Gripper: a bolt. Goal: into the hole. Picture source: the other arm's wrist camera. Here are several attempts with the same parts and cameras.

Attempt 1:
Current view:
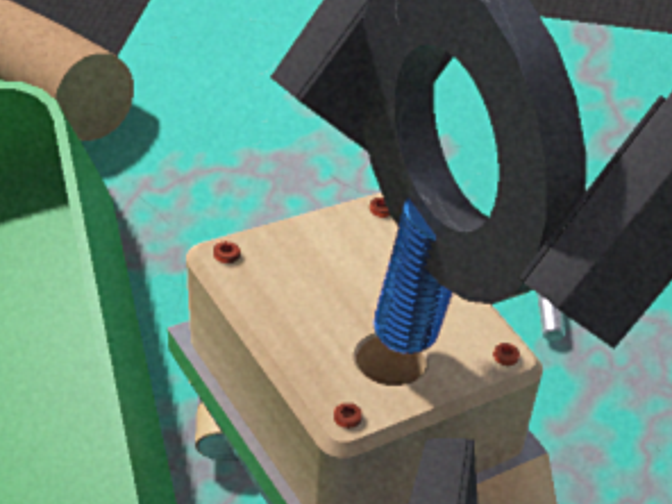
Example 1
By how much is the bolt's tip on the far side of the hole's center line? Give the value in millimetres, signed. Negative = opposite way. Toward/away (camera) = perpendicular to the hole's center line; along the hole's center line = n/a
+2
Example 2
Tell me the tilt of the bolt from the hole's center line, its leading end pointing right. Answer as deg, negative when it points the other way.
-6

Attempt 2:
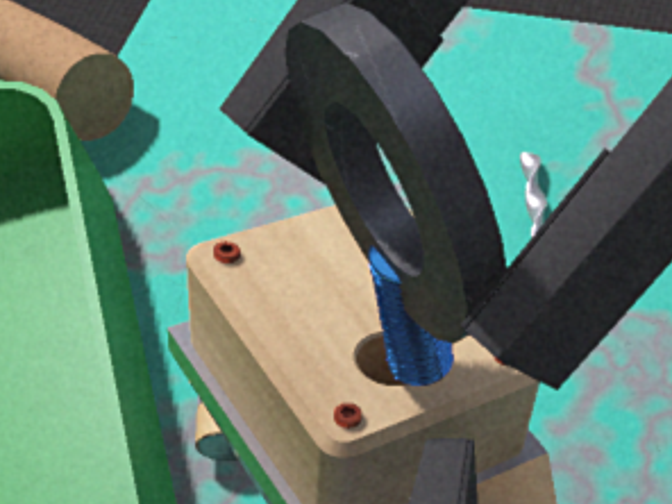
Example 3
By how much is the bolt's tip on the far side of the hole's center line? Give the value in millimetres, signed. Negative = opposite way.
-1
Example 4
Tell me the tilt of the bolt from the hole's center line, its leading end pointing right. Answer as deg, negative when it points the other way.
+9

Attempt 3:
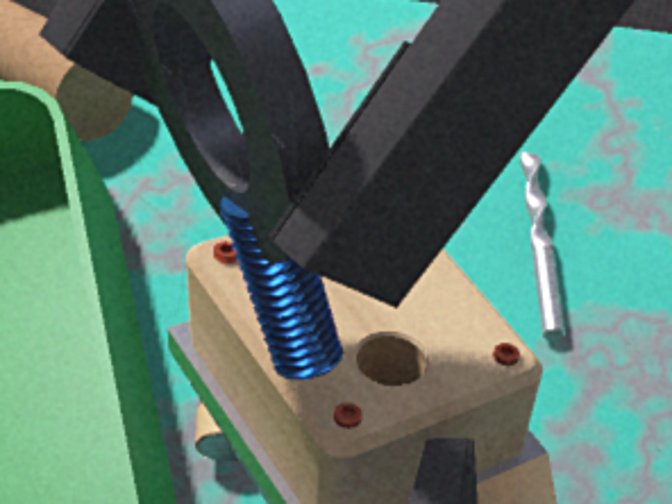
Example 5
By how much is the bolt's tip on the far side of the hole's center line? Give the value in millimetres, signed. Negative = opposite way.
-9
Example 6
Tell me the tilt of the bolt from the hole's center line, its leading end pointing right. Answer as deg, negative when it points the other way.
+17

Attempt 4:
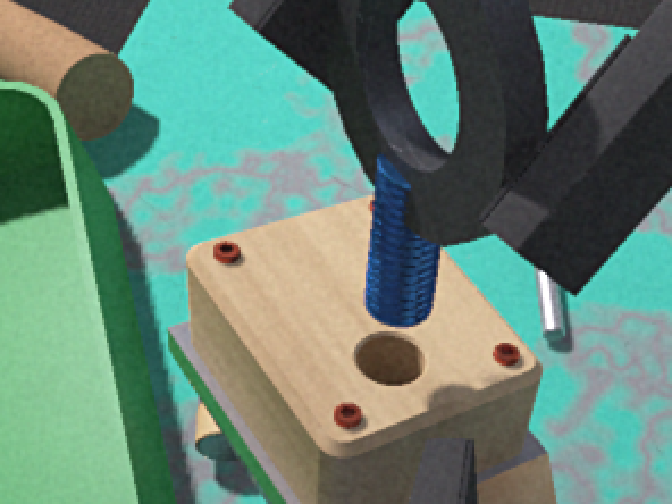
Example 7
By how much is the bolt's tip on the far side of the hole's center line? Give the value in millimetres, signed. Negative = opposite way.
0
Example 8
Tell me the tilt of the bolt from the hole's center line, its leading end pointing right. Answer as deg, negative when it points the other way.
0

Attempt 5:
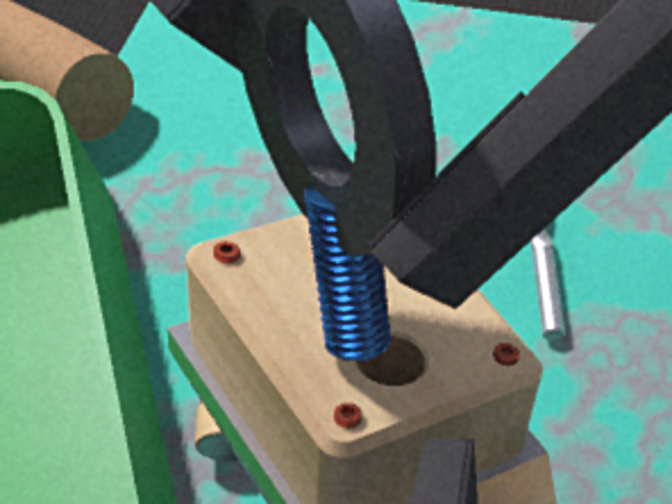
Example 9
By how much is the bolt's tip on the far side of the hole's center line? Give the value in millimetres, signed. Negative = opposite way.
0
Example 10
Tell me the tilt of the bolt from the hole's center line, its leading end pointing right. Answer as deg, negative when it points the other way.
+9

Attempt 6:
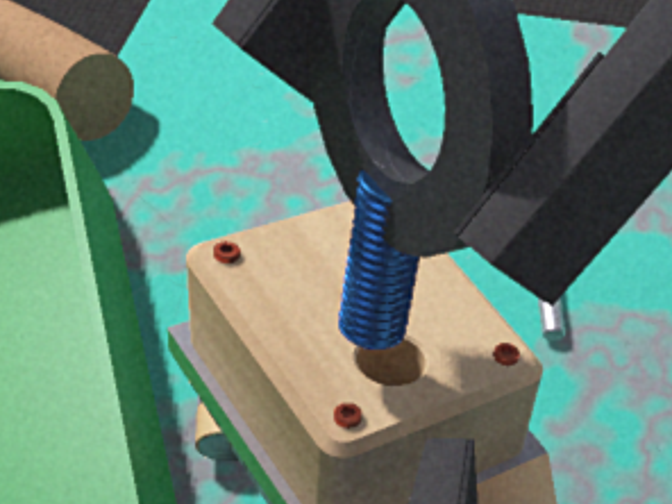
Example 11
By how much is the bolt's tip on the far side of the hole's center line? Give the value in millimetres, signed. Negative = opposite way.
-2
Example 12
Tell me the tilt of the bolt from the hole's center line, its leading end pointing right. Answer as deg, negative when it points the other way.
-3

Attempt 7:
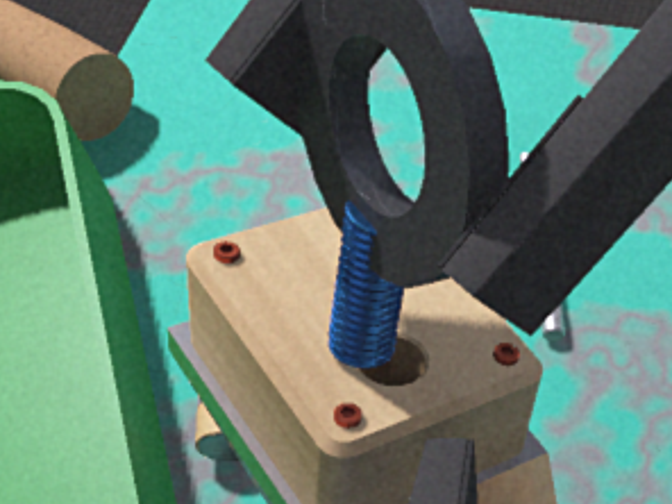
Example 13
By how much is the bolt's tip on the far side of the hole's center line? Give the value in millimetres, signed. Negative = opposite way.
+1
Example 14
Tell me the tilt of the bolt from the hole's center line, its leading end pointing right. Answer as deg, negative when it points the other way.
-2

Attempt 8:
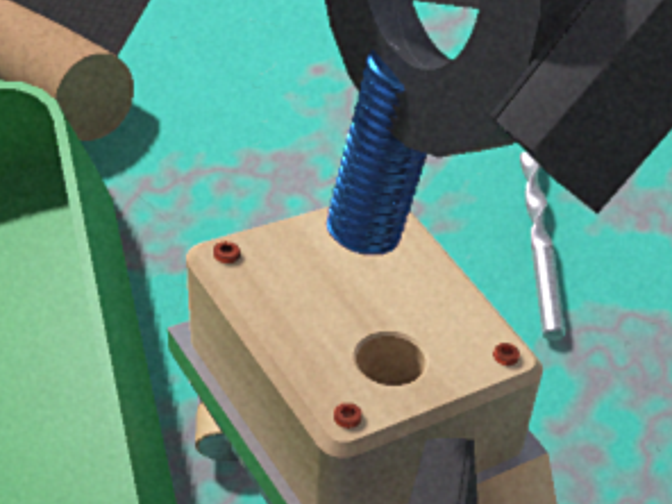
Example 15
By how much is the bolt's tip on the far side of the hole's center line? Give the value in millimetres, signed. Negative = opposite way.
-5
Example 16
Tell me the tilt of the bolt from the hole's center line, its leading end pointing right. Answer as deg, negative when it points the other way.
-8
